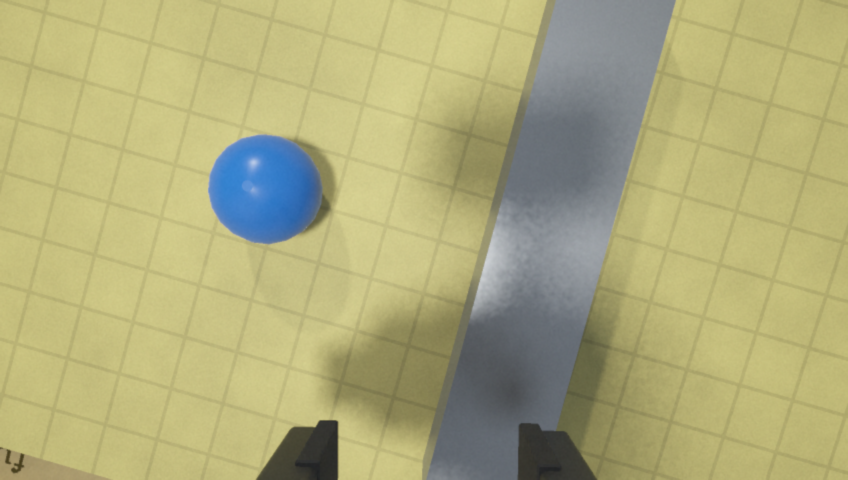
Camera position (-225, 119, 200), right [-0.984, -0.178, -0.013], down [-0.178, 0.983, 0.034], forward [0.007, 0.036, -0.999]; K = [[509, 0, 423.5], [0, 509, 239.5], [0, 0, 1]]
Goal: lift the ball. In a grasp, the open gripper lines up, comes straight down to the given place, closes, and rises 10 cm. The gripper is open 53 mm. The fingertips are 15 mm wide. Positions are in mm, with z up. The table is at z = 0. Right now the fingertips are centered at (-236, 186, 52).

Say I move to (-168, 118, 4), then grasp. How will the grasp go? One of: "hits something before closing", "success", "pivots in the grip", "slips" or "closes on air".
success
